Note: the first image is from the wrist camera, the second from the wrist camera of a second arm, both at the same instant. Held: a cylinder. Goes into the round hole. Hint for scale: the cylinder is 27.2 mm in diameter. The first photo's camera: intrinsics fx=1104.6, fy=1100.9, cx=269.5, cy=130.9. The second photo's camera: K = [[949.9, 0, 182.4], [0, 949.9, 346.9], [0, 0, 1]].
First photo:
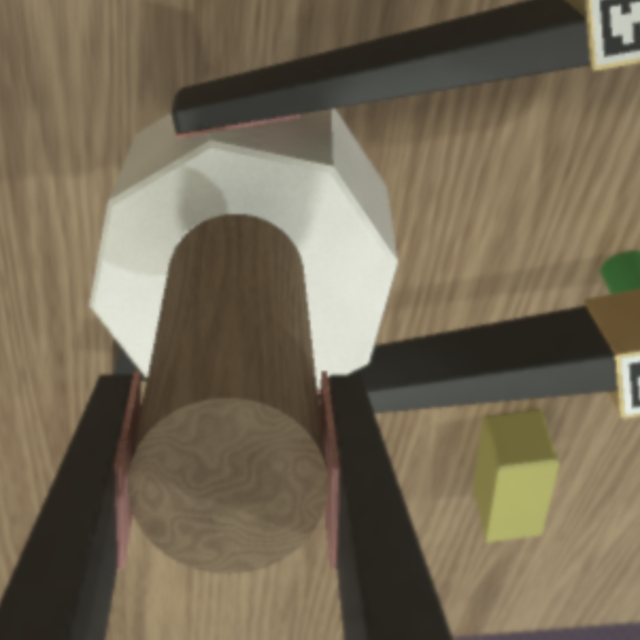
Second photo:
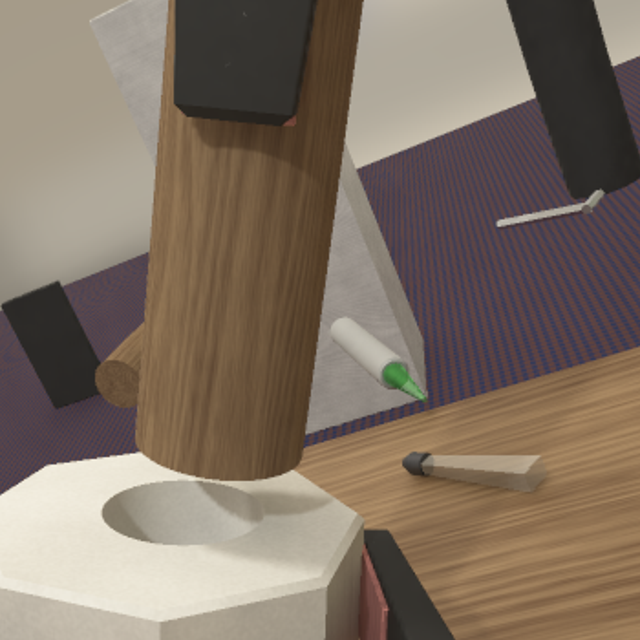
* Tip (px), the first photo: (236, 278)
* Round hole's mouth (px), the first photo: (232, 274)
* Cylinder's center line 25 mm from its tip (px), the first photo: (234, 333)
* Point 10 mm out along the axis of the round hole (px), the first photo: (228, 298)
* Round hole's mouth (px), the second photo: (182, 510)
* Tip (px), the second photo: (218, 444)
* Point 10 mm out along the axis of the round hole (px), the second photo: (182, 454)
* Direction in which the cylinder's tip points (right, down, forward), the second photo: [-0.09, 0.95, 0.30]
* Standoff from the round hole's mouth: 12.7 mm
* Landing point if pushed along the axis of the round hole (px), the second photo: (217, 517)
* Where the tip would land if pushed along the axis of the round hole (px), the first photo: (240, 248)

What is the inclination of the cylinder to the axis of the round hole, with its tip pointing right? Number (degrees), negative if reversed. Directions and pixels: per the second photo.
-5

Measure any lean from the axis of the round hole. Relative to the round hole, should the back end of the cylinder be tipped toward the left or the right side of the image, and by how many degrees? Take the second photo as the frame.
Toward the left side, 5 degrees

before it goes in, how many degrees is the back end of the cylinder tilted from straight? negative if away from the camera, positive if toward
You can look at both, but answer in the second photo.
+4°

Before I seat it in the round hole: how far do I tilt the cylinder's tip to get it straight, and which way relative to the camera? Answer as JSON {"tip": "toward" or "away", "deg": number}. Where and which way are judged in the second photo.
{"tip": "toward", "deg": 4}

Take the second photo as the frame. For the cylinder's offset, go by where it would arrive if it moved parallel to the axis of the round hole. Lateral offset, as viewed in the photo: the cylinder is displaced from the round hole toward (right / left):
Right

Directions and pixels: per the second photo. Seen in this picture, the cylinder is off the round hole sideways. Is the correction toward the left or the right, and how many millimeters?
Toward the left, 5.9 mm

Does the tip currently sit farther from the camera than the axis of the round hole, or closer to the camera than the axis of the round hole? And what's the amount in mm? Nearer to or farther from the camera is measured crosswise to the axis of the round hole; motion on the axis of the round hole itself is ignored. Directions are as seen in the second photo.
2.7 mm closer

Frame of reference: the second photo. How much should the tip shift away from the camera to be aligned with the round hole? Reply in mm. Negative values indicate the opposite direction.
+2.7
